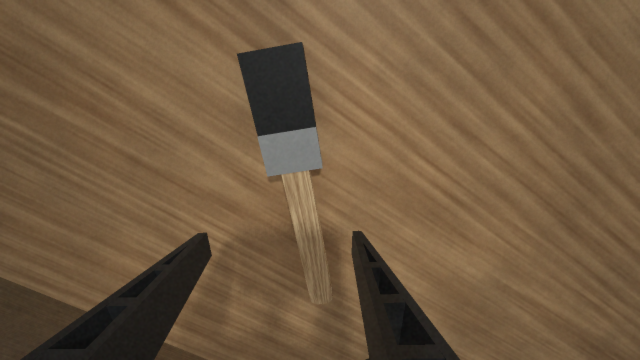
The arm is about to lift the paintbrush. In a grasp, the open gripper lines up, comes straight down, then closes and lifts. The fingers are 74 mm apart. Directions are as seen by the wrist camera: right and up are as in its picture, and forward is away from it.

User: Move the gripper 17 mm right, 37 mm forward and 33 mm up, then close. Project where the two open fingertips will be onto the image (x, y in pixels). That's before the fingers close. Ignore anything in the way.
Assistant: (261, 181) and (370, 179)

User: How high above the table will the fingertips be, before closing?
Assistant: 6 mm

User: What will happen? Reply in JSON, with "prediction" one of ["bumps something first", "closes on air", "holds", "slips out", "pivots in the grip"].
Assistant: {"prediction": "holds"}

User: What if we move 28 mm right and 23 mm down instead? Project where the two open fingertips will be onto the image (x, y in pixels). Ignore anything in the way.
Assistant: (263, 288) and (406, 286)

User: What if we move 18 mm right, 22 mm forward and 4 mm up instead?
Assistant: (255, 227) and (376, 225)
